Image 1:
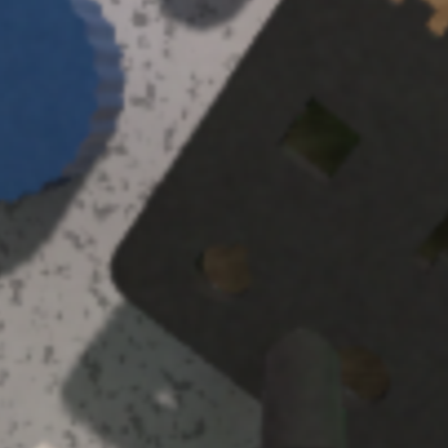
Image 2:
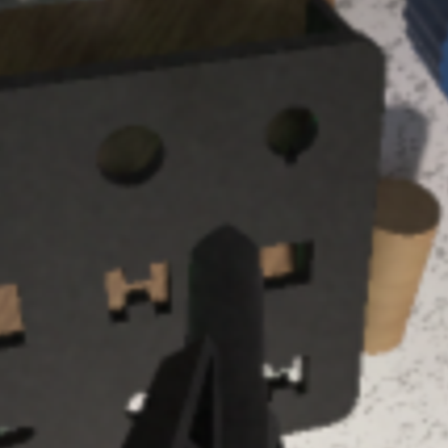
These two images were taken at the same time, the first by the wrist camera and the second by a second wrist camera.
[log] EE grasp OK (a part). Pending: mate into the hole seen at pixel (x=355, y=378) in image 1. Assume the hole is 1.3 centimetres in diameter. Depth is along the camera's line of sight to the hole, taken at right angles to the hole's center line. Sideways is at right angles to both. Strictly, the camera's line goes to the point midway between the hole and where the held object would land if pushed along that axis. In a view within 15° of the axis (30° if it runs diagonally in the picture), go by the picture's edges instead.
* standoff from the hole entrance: 0.0187 m
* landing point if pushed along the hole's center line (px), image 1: [328, 304]
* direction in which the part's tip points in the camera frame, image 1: [0.01, -0.57, 0.82]
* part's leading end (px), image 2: [226, 237]
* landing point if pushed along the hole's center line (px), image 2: [198, 185]
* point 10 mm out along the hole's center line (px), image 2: [143, 183]
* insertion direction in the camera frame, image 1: [0.25, -0.40, 0.88]
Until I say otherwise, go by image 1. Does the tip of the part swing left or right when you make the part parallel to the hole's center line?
right
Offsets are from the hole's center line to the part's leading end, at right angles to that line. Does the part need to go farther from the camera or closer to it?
Farther from the camera, by 10.3 mm.
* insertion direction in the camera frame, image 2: [-0.28, -0.56, 0.78]
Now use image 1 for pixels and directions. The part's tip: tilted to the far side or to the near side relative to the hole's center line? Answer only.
near side
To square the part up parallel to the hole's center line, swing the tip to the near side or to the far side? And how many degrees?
3.7° to the far side
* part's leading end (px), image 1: [303, 342]
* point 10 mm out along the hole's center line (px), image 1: [344, 400]
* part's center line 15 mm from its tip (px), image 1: [302, 394]
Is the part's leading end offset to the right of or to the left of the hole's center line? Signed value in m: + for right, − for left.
-0.0113
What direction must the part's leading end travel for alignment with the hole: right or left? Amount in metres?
0.0113 m right
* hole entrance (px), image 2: [131, 156]
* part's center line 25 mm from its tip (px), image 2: [225, 322]
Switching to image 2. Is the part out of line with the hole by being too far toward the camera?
No
